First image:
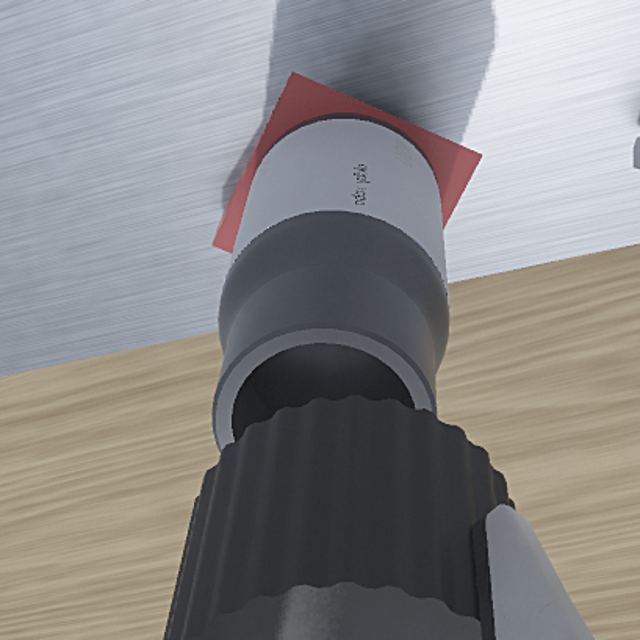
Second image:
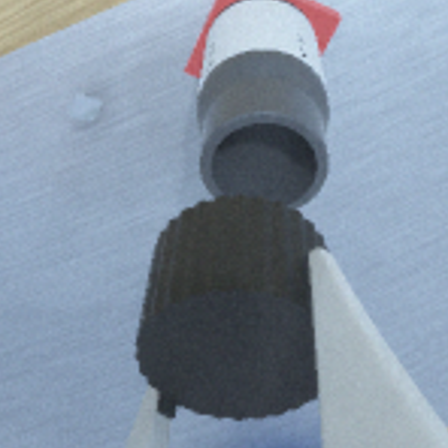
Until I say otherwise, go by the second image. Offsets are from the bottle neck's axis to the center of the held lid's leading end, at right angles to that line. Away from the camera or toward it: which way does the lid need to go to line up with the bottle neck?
toward
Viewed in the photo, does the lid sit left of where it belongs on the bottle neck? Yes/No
Yes
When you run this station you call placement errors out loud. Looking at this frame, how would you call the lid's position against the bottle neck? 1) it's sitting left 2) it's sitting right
1
